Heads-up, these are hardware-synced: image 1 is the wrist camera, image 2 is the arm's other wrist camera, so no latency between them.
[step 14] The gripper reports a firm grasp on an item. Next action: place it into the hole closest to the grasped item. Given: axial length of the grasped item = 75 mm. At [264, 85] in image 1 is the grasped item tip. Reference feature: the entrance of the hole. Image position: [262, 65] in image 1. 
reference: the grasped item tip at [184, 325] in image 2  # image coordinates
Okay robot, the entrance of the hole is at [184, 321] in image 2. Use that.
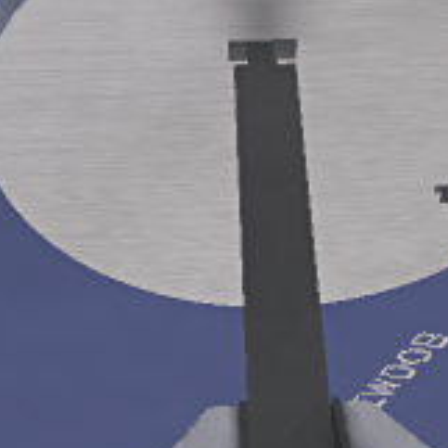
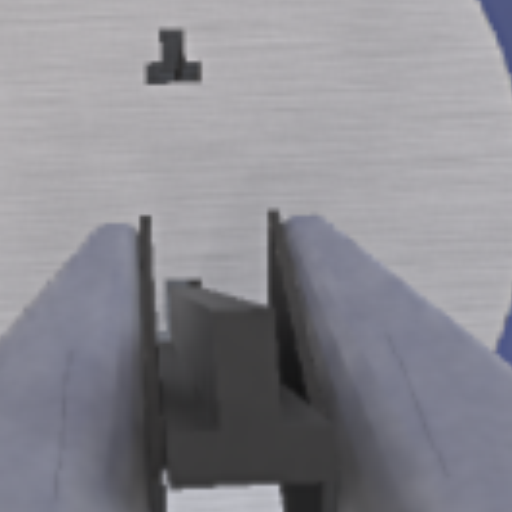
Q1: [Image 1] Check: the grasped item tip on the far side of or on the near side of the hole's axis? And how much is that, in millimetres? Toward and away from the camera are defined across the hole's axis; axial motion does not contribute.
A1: 0.2 mm to the near side

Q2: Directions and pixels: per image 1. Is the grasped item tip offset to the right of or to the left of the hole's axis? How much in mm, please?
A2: 0.1 mm right

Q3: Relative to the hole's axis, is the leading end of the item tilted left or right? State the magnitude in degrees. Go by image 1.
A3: 0°

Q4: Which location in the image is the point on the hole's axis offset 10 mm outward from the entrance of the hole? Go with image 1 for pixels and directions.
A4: [266, 125]

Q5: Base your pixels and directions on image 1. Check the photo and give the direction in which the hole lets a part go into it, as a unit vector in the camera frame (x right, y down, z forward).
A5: [-0.06, -0.76, 0.64]

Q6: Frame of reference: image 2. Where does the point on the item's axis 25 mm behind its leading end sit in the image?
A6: [196, 338]

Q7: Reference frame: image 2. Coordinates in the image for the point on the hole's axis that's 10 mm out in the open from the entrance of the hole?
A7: [188, 326]

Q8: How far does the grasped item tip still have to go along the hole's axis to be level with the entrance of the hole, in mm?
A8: 3.7 mm

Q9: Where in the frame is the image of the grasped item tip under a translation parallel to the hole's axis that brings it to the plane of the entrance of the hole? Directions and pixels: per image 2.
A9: [183, 323]

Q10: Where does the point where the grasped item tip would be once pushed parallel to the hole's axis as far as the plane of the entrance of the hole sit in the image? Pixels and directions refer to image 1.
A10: [263, 64]
